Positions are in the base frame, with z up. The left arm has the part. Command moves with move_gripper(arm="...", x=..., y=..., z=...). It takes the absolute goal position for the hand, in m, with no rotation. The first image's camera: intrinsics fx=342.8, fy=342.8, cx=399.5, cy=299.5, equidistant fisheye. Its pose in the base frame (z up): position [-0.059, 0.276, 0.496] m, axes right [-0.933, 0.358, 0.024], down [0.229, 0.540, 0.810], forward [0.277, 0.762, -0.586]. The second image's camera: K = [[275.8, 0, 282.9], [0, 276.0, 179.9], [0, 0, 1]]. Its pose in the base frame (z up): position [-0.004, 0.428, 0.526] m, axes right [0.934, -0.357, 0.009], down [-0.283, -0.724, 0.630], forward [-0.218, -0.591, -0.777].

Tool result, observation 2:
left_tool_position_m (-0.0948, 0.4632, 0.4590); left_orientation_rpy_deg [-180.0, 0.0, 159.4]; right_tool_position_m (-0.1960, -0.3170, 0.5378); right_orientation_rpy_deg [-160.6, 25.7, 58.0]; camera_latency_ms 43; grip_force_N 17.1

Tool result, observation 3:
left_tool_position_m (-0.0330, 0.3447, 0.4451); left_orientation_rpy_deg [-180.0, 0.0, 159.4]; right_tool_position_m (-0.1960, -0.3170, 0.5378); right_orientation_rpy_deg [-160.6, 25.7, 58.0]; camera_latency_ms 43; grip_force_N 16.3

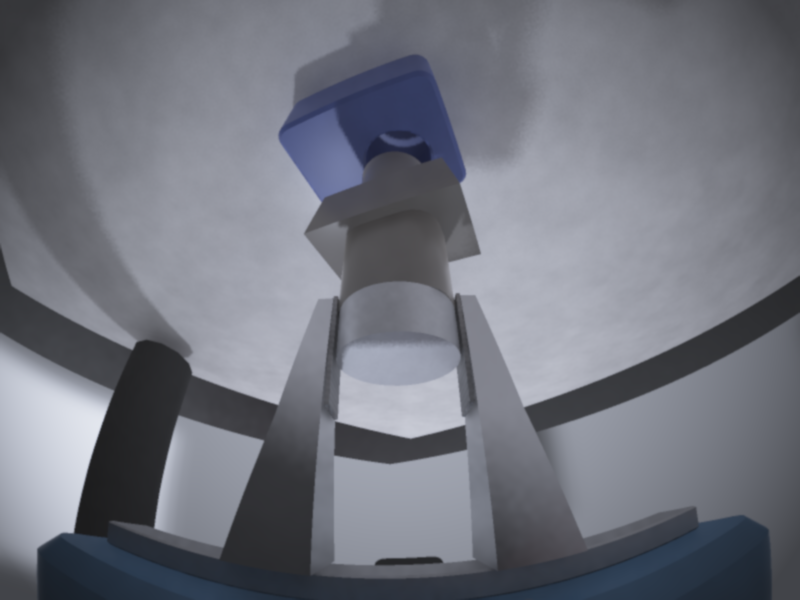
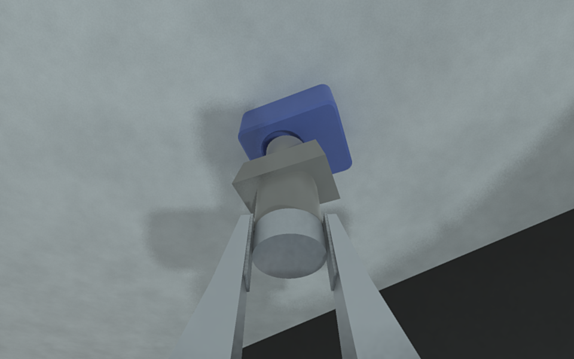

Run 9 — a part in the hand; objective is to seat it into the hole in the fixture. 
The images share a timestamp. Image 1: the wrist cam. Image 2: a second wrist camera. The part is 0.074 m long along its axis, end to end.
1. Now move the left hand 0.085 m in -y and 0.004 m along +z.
move_gripper(arm="left", x=-0.0330, y=0.2597, z=0.4491)

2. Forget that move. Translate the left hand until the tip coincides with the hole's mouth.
move_gripper(arm="left", x=-0.0358, y=0.3426, z=0.4380)
